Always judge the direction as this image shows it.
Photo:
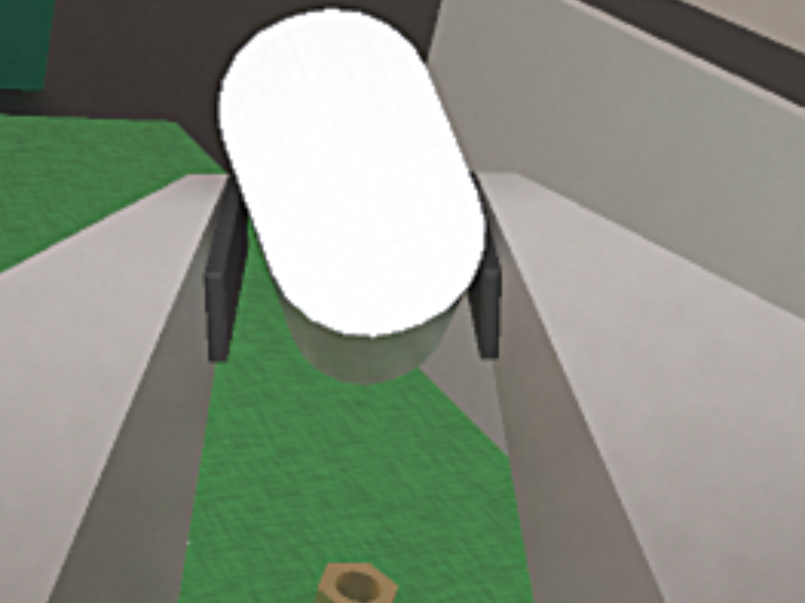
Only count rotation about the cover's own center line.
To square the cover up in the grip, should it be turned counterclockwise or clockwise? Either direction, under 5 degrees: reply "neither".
Clockwise
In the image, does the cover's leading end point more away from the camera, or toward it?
Away
